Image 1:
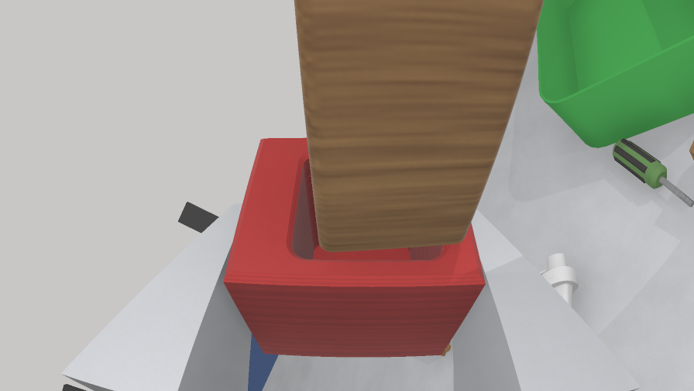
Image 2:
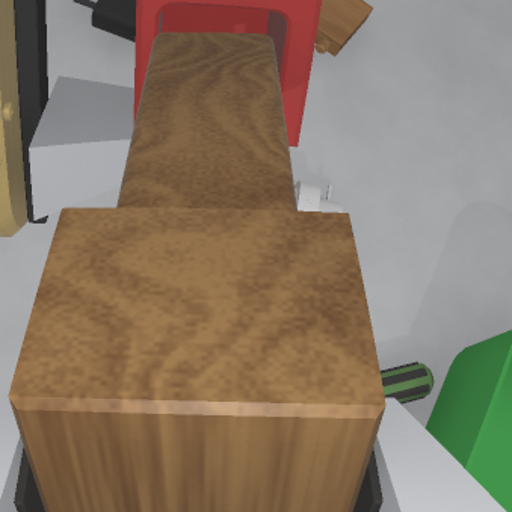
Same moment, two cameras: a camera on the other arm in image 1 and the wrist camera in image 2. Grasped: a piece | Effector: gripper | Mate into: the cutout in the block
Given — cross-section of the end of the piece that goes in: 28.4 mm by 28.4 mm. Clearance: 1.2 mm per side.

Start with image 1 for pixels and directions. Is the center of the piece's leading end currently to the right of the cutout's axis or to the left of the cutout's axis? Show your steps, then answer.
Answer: Tip at (385, 194), cutout at (367, 198)
Gap along the axis ≈ 2.6 mm
Pushed straight in, it lands at (385, 203)
Its miss has a component of 18.1 px to the right
Scale that way ≈ 4.61 px/mm
Offset = 18.1 / 4.61 = 3.9 mm
So: Right
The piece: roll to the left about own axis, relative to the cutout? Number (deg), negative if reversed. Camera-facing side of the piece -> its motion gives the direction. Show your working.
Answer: Across its tip, its midline runs from (324, 198) to (444, 191)
Matched to the cutout, that would run from (324, 194) to (445, 195)
So it's rolled about 4° to the right
So: -4
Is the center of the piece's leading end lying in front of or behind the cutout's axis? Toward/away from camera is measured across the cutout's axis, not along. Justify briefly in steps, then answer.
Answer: Image 1: tip at (385, 194), cutout at (367, 198)
Image 2: tip at (213, 83), cutout at (219, 65)
Let g be the gap along the axis, d the offset away from image 1's camera, and s the offset to the right in image 1
s ≈ 3.9 mm
In image 1 it looks 1.0 mm out along the axis: 0.68 g + 0.73 d - 0.03 s = 1.0
In image 2 it looks -1.9 mm across the axis (right is positive): 0.97 d - 0.25 s = -1.9
Solving: g = 2.7 mm, d = -1.0 mm
So: In front
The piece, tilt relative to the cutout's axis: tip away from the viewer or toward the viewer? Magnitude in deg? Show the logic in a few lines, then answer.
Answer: If it were straight, the piece would be seen about 44° from end-on
It's seen about 41° from end-on
Its tail end leans 44 - 41 = 3° toward the viewer, so its tip points away from the viewer
So: Away, 3°
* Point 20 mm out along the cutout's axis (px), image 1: (371, 123)
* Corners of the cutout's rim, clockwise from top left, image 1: (303, 152), (426, 153), (447, 256), (289, 256)
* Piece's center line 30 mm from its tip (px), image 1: (398, 68)
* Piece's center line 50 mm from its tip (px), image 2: (209, 194)
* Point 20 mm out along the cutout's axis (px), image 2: (222, 101)
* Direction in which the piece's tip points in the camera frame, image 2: [0.05, -0.75, 0.66]
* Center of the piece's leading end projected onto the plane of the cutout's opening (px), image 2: (213, 79)
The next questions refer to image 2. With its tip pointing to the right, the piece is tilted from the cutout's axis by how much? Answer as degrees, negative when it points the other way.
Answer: +2
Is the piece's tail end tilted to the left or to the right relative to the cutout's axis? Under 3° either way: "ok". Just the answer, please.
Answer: ok
